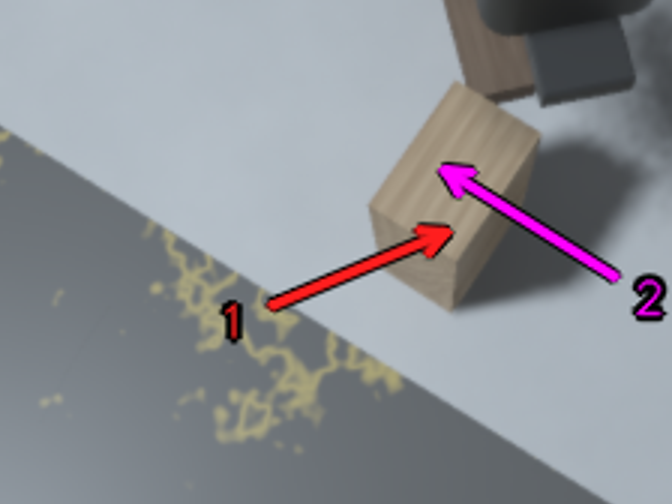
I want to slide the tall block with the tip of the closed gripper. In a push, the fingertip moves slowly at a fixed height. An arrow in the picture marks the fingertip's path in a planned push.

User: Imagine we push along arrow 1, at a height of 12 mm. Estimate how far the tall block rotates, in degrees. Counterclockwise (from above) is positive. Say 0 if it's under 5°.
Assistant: 0
